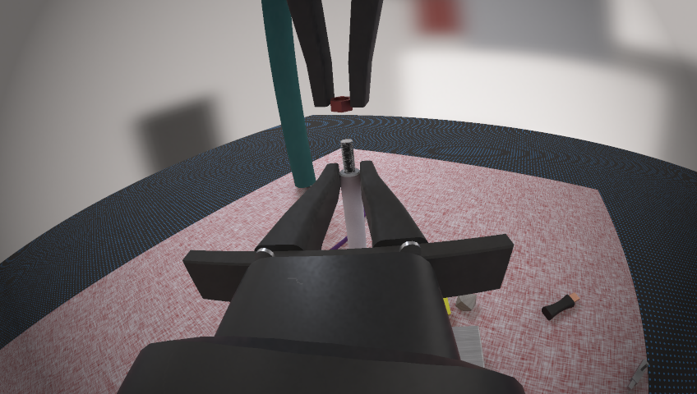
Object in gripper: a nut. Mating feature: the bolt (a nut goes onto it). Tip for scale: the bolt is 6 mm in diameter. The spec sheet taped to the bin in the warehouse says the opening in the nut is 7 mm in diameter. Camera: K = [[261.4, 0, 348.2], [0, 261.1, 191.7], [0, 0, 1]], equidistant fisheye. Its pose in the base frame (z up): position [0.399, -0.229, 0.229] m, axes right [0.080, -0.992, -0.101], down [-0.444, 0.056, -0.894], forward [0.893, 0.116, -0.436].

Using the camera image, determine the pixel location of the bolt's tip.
(346, 140)
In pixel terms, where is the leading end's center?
(341, 109)
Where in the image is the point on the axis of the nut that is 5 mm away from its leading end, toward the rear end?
(341, 98)
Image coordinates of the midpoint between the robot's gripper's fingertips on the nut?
(342, 103)
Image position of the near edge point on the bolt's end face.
(346, 142)
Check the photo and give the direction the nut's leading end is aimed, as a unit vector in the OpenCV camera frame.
[0.05, 0.83, 0.56]
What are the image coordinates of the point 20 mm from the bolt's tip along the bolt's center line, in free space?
(341, 98)
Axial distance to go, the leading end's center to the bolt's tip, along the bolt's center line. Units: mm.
14.9 mm
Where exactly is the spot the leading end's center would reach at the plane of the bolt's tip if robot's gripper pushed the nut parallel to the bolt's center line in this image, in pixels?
(345, 140)
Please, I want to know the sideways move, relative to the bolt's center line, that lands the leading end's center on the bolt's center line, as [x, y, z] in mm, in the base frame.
[-0.9, -0.6, 0.0]
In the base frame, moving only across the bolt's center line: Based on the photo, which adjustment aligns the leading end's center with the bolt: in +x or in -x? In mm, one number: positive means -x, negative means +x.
0.9
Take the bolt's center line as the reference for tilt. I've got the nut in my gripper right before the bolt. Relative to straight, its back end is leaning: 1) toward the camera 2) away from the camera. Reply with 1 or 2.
1
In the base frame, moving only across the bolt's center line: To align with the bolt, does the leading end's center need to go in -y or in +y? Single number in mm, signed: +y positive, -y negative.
-0.6
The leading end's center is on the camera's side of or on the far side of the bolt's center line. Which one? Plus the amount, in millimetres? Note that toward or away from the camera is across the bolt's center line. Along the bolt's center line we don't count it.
1.0 mm to the far side
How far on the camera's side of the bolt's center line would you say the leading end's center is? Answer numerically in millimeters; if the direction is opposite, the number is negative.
-1.0
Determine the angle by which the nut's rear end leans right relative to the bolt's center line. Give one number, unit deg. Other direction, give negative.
2.5
